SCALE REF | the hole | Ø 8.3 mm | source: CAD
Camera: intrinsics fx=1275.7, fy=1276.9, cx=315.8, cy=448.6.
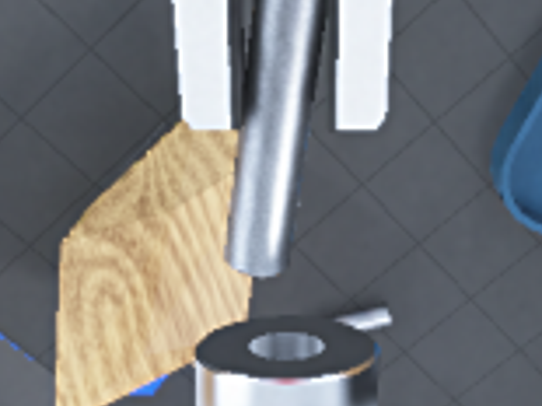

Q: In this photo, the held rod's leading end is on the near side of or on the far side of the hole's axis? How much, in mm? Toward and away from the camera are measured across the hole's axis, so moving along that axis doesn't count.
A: far side, 4.6 mm
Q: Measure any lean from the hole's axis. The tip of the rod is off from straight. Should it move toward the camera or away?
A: toward
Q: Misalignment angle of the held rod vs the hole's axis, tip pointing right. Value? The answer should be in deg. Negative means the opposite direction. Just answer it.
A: -8
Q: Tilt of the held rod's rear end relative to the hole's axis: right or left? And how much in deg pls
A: right, 8 deg
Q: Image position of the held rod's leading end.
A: [255, 264]
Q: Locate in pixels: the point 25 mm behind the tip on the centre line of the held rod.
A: [285, 42]
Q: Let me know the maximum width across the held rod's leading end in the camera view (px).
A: 54 px
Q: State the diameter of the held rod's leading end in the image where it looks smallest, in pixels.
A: 23 px
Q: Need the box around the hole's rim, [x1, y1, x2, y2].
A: [249, 332, 323, 359]
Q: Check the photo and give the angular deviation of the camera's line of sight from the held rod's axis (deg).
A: 65 deg
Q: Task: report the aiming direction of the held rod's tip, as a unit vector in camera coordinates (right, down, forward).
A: [-0.15, 0.82, 0.55]
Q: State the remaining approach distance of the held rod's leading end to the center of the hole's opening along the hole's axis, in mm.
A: 8.0 mm
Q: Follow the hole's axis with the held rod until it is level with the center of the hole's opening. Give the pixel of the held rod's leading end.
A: [257, 331]
